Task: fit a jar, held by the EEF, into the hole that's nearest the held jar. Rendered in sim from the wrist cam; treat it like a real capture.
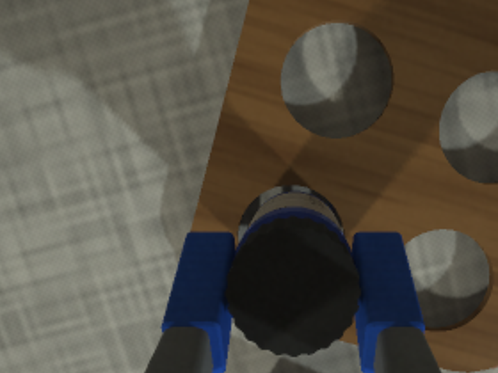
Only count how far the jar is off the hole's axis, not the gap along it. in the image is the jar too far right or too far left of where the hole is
too far right

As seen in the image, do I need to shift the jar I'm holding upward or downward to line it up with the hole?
downward

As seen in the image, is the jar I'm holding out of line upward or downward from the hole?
upward

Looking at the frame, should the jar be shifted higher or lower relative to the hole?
Lower
